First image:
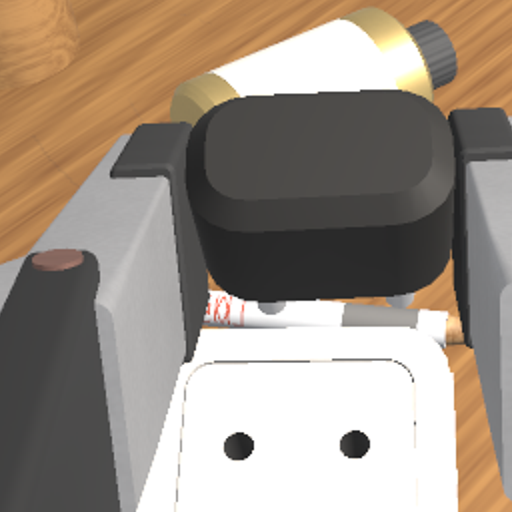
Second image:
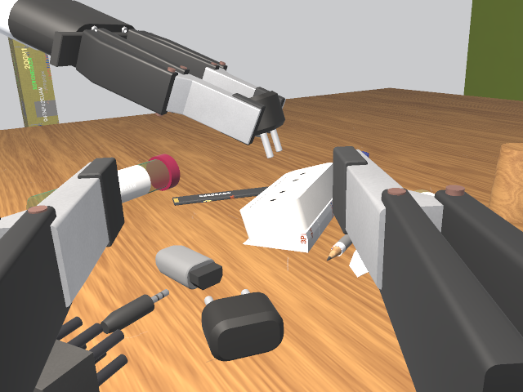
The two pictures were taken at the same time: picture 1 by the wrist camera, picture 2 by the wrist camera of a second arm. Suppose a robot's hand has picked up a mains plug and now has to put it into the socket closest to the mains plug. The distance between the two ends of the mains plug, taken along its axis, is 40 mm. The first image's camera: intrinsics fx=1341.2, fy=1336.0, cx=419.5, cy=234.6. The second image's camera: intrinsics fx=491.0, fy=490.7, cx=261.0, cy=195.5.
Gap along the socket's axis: 29.9 mm

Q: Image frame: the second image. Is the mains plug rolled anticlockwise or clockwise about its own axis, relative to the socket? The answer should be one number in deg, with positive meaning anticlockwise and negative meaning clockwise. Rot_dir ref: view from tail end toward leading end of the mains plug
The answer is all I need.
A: 2
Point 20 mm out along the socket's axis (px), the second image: [269, 168]
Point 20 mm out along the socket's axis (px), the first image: [286, 394]
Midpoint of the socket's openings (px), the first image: [296, 445]
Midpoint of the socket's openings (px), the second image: [277, 195]
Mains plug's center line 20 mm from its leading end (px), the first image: [328, 230]
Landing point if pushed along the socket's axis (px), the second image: [288, 196]
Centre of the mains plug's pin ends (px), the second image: [275, 154]
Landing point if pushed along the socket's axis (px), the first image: [345, 385]
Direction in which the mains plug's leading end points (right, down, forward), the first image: [0.00, 0.52, 0.85]
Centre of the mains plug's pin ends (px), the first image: [336, 300]

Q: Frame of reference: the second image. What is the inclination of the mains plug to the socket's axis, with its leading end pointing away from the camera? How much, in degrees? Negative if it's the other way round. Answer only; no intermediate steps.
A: 0

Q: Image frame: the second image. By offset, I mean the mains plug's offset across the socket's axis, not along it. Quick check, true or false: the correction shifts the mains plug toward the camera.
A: False

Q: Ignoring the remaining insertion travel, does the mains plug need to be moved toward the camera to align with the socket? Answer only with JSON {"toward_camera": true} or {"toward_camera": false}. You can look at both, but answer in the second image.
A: {"toward_camera": false}

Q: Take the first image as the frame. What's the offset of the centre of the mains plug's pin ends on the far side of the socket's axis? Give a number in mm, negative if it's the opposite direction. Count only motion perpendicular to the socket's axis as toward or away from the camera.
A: 9.3

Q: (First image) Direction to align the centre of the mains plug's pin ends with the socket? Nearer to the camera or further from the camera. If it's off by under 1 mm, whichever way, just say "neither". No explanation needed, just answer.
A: Nearer
